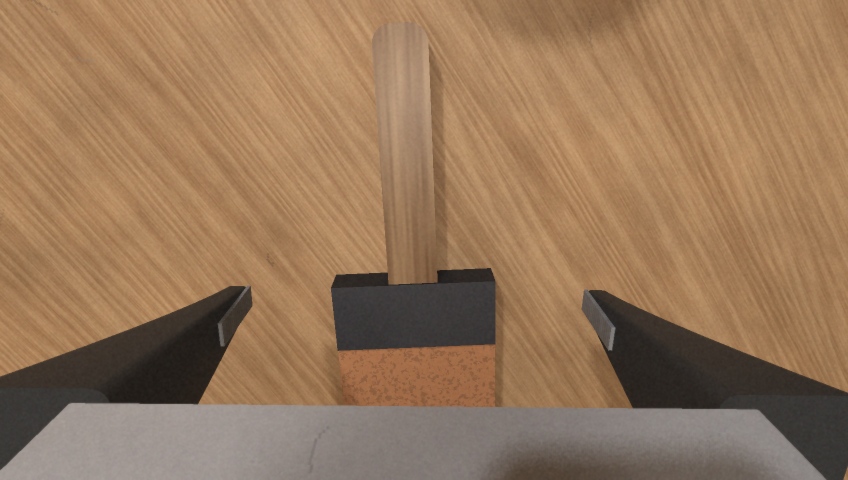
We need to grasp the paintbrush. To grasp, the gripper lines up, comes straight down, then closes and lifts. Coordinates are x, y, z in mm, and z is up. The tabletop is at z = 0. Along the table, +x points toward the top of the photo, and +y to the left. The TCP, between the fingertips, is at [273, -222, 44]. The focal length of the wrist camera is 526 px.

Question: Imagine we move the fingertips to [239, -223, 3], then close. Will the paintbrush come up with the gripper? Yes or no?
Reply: Yes

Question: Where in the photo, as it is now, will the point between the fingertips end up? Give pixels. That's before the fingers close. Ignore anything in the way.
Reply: [421, 332]
